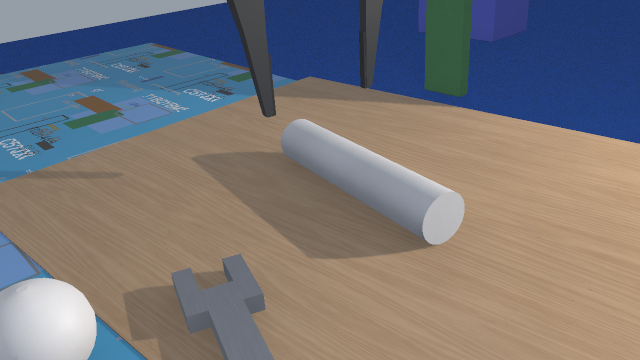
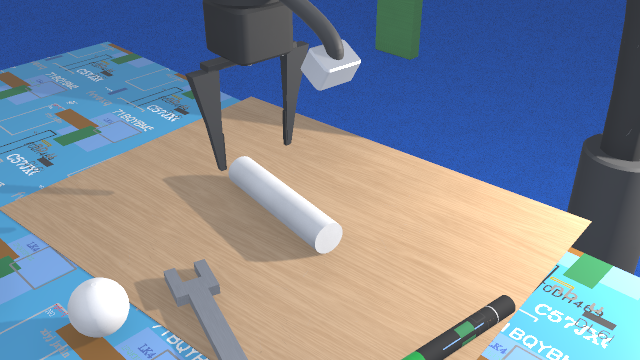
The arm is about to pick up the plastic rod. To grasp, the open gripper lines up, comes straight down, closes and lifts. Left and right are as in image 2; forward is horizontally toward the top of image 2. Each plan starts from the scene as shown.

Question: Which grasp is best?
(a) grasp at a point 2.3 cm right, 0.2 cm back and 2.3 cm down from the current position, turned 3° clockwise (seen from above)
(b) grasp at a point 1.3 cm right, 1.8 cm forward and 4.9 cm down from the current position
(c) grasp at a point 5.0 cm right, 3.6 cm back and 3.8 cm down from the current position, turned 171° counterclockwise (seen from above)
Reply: (b)

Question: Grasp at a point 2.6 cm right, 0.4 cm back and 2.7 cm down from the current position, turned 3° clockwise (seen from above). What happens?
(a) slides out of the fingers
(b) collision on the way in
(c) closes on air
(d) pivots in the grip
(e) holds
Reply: c

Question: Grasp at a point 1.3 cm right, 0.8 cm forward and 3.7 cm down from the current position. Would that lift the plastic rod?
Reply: No

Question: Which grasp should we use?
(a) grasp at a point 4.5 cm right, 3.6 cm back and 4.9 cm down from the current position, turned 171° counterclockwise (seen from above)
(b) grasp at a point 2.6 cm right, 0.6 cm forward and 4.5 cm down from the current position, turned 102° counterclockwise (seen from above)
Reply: (a)

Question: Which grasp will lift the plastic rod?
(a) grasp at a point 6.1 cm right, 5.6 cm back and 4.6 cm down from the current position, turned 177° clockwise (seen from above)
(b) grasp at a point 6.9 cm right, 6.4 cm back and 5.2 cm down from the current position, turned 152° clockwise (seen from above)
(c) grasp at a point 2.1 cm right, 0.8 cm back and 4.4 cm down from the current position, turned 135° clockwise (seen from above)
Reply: (a)
